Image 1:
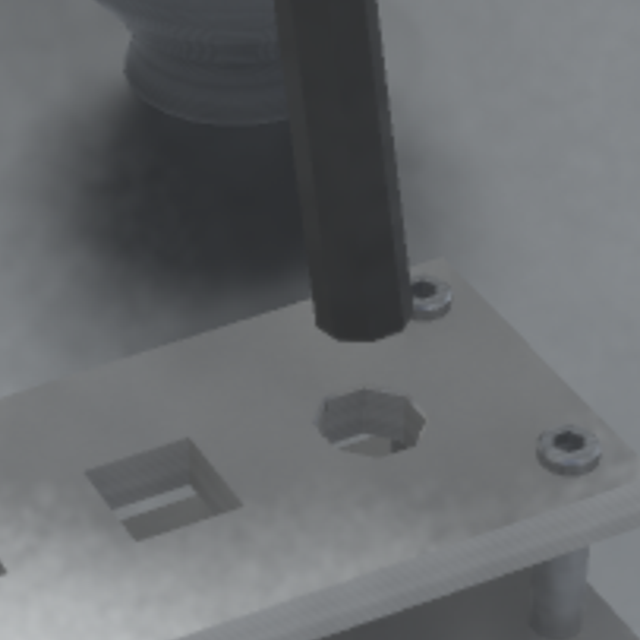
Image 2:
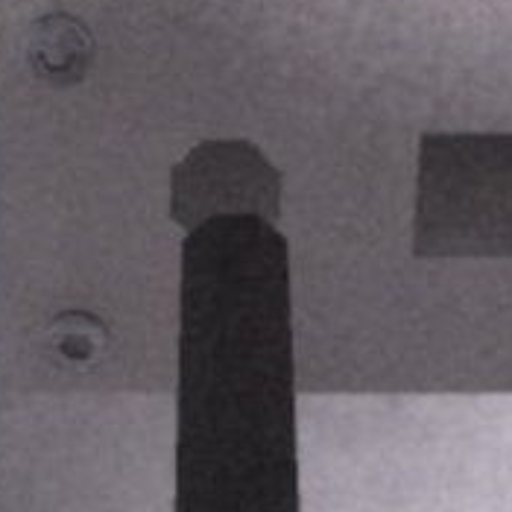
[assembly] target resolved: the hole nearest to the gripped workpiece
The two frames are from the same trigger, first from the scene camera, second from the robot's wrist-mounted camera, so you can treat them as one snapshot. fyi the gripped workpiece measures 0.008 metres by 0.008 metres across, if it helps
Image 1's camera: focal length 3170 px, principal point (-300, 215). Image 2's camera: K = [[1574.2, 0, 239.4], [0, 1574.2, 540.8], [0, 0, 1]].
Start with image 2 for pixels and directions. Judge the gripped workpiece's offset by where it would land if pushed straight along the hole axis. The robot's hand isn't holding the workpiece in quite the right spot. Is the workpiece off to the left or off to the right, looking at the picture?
It's off to the right.
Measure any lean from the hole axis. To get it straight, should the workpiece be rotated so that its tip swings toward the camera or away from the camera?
Away from the camera
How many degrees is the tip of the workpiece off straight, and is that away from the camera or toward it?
15°, toward the camera
